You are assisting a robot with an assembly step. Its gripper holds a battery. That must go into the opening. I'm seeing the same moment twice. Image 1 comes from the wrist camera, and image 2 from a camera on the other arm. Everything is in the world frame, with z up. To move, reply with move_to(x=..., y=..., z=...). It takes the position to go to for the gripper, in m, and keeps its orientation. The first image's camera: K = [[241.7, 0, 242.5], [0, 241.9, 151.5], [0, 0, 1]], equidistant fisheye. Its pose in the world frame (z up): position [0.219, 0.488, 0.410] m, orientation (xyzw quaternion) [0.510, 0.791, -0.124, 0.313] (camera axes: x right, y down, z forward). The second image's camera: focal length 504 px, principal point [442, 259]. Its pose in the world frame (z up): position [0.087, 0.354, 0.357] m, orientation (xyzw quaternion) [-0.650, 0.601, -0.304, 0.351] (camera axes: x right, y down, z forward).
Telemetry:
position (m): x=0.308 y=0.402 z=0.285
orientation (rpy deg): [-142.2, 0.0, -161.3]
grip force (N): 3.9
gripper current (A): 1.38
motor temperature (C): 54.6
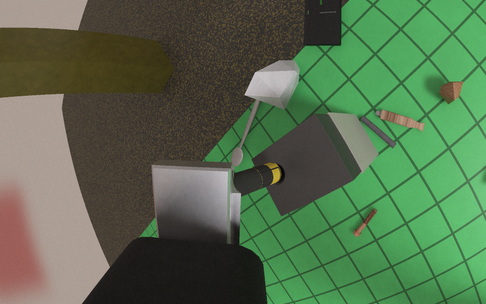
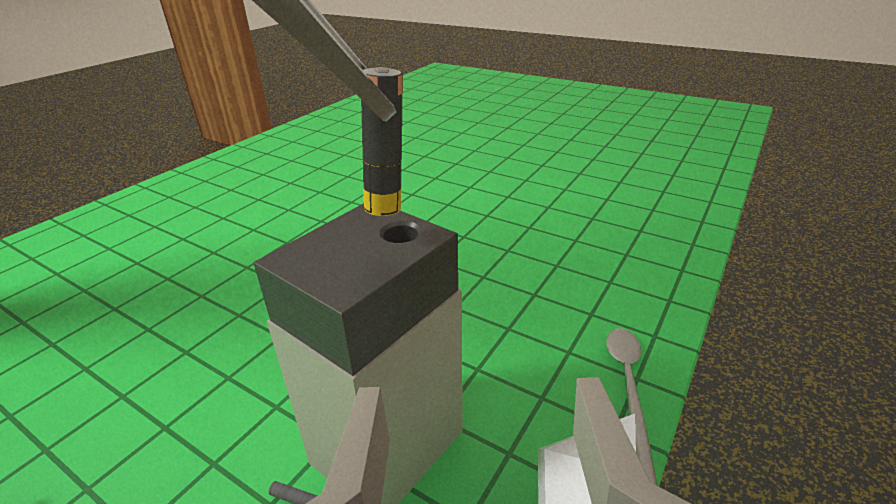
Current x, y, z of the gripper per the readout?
x=0.308 y=0.402 z=0.285
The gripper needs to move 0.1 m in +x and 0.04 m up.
move_to(x=0.408, y=0.402, z=0.325)
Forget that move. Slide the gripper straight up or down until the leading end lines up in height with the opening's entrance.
move_to(x=0.308, y=0.402, z=0.266)
